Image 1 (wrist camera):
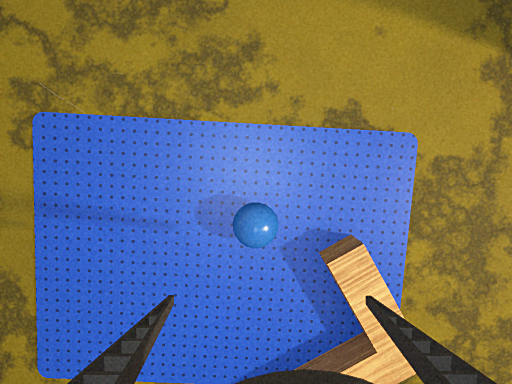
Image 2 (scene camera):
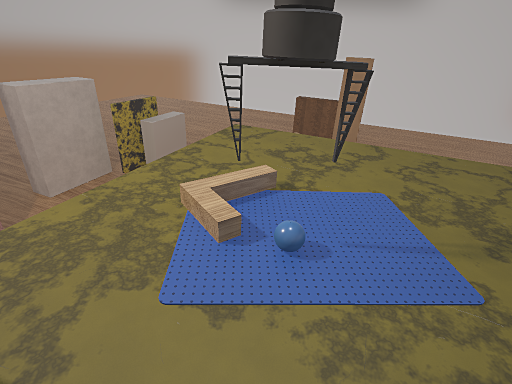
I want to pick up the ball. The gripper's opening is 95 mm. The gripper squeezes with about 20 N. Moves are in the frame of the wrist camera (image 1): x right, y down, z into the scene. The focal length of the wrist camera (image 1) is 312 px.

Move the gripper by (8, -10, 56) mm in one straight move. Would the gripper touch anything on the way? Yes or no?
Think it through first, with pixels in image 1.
Path of the gripper's tip: (270, 299) to (277, 256)
Height above the table: 95 mm to 38 mm
Nothing is in the way.
Answer: No

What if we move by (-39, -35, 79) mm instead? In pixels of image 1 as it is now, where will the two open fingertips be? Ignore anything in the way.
(149, 216) and (276, 216)

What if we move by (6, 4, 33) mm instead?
(198, 287) and (356, 287)

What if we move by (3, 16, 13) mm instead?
(185, 321) and (361, 321)

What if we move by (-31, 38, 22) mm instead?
(128, 353) and (297, 353)
